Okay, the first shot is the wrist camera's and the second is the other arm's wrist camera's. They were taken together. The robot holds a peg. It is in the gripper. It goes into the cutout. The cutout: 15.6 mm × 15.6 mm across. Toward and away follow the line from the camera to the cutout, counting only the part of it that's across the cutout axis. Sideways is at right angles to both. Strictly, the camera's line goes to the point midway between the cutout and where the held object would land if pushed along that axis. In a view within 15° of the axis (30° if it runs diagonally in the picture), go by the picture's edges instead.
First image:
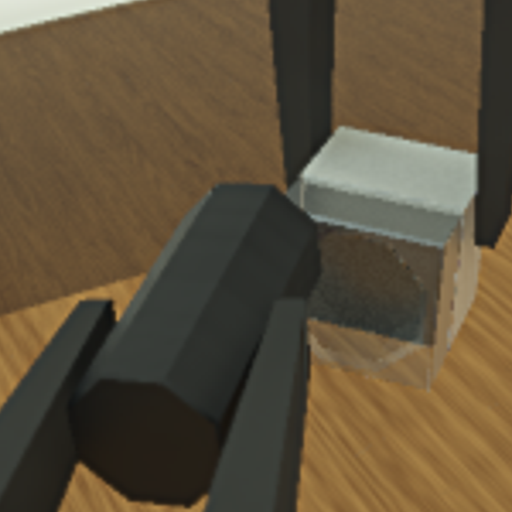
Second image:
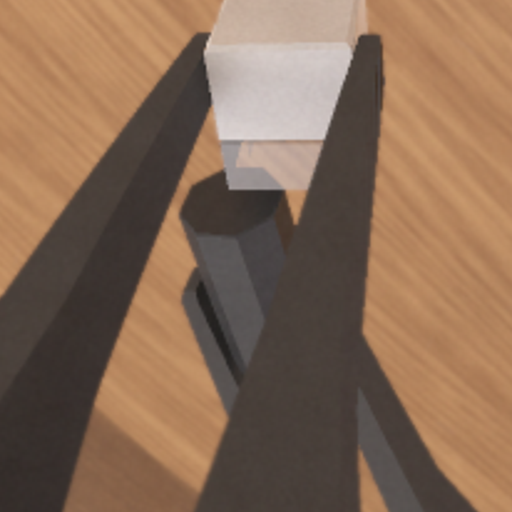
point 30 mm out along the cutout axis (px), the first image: x=258, y=454
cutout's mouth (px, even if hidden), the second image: x=304, y=150
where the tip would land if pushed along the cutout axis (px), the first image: x=265, y=227
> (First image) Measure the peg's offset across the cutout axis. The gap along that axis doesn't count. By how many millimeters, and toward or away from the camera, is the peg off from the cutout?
1.6 mm toward the camera.
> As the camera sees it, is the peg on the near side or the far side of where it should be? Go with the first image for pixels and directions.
the near side
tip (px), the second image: x=230, y=199
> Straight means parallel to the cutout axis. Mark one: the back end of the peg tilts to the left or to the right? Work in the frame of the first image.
right
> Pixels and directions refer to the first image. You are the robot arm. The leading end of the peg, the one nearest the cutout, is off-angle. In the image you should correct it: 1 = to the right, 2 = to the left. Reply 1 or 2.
1
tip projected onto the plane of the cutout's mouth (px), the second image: x=226, y=180
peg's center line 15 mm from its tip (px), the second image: x=254, y=270
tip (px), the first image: x=254, y=242
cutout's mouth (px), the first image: x=352, y=302
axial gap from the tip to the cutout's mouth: 3.6 mm
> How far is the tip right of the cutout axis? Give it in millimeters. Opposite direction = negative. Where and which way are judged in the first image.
-12.9
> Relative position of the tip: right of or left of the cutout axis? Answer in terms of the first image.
left
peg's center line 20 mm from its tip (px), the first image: x=197, y=346
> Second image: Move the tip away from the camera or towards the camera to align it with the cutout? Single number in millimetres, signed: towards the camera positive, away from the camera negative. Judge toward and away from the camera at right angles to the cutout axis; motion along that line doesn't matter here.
-4.4
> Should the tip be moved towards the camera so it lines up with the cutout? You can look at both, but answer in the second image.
no
